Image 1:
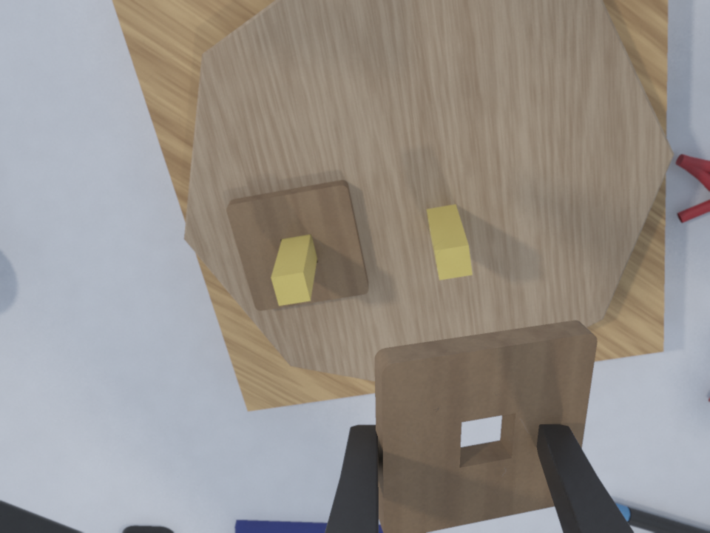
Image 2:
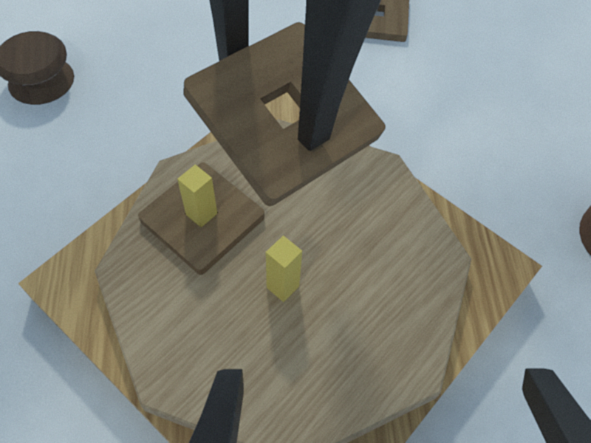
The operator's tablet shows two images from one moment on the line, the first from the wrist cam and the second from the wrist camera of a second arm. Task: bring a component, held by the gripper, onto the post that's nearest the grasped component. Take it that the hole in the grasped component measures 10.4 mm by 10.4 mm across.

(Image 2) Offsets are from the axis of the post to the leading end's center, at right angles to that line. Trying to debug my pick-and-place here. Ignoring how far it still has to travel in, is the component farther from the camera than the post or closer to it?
Farther

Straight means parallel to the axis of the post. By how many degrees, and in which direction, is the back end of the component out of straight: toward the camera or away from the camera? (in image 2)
10°, toward the camera

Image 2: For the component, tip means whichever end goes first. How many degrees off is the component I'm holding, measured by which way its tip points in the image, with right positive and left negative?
-10°

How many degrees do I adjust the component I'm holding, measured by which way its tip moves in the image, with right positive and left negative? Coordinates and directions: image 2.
10°

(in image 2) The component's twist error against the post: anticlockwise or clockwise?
The twist error is clockwise.

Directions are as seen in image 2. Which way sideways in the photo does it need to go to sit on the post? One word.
right
